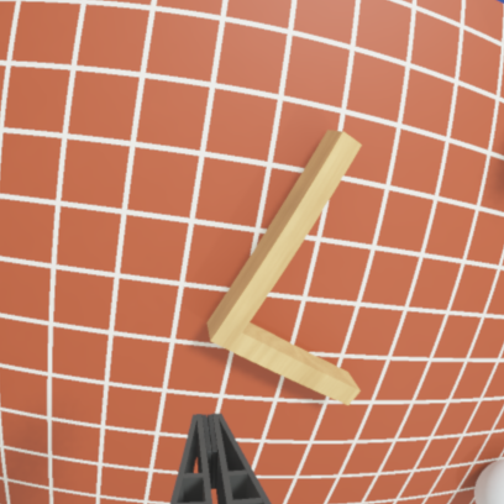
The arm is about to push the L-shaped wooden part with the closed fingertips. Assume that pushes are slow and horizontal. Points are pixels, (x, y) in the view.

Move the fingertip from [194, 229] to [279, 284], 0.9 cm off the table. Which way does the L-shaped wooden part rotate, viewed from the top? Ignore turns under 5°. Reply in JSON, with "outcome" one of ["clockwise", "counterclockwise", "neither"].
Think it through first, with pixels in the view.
In the view, it goes mostly right.
The center of mass is at [288, 294].
The push's line passes through the center of mass.
Pushing right, through the center of mass, slides it with almost no turn.
Answer: {"outcome": "neither"}
